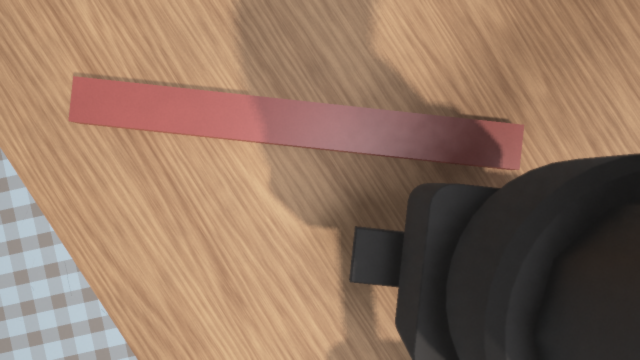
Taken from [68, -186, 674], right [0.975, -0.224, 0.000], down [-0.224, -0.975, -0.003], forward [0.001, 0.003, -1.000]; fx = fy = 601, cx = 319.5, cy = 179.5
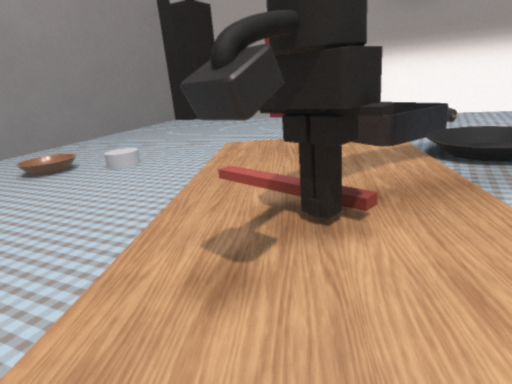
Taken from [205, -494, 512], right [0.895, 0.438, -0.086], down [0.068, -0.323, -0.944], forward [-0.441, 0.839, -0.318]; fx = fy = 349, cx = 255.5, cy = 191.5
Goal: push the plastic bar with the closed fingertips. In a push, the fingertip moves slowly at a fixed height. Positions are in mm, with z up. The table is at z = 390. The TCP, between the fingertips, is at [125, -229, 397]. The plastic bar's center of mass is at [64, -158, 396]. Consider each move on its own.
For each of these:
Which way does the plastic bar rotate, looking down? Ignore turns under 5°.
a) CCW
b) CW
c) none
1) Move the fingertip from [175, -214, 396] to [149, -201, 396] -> c
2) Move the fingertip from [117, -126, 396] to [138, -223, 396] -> b
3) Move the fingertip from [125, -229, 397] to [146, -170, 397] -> a
